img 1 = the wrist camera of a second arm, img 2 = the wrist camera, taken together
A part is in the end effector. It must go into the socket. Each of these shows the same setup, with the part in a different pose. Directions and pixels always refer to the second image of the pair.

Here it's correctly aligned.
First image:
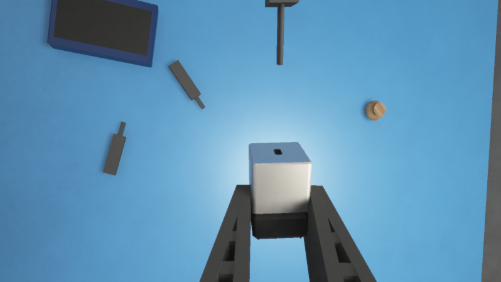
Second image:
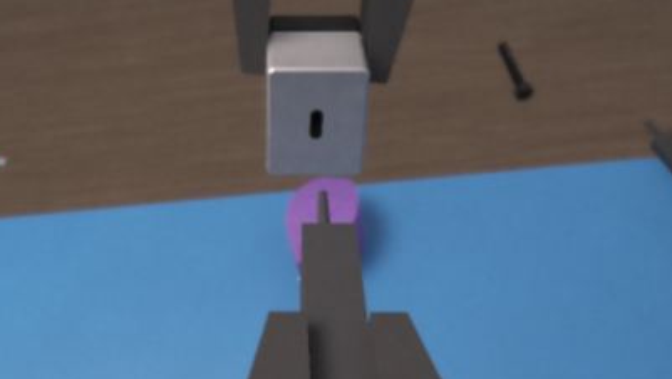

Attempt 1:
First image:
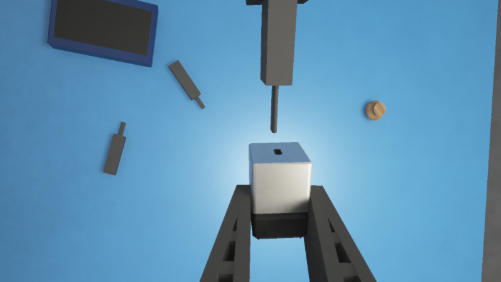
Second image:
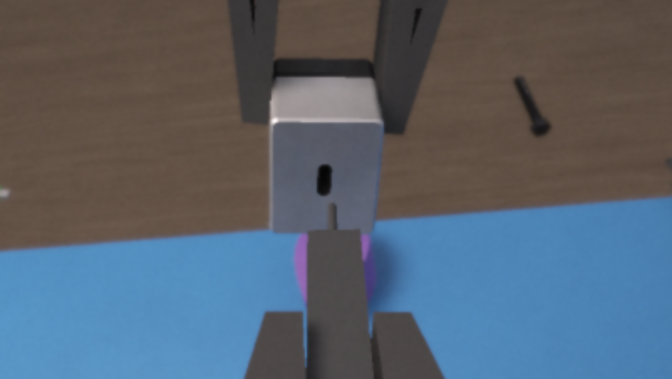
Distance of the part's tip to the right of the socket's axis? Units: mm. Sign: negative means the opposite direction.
1
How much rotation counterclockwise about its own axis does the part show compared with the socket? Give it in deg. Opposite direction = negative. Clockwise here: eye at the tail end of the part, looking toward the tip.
3
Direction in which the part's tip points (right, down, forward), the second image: [0.05, -0.58, 0.81]
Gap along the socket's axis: 5 mm

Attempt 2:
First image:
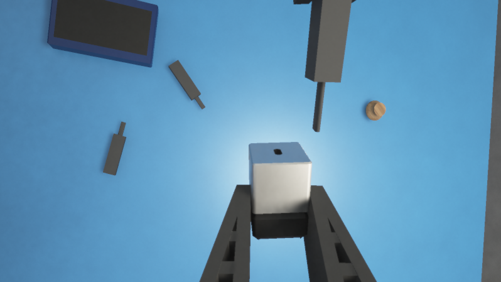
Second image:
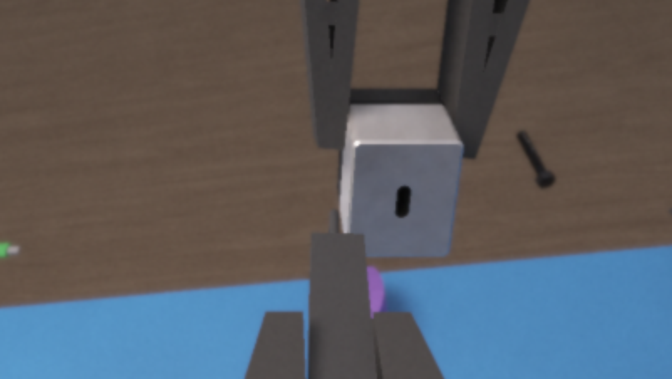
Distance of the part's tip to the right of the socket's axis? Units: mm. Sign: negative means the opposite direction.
-10
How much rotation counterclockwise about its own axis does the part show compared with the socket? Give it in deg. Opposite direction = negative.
0
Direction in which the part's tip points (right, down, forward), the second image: [0.06, -0.55, 0.83]
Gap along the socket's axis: 6 mm

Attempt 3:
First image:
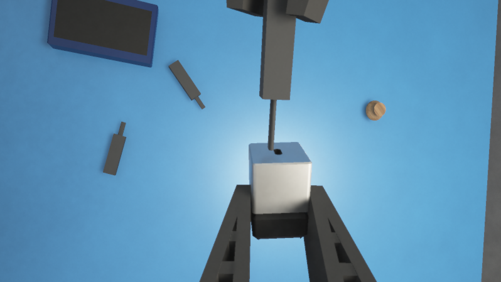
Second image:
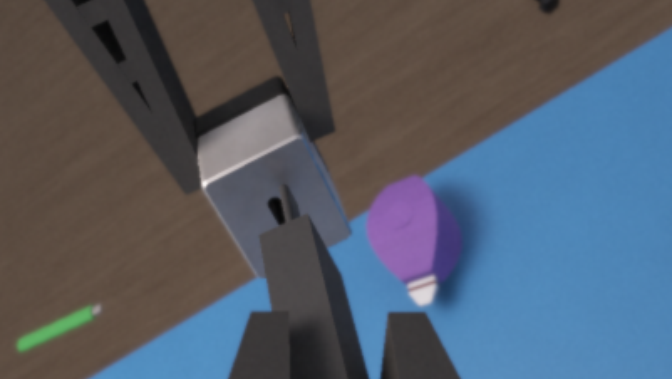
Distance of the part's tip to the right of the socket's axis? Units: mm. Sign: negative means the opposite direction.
2
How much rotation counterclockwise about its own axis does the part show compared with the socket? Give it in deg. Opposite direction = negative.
0
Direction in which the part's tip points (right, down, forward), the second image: [-0.10, -0.66, 0.74]
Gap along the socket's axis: 2 mm
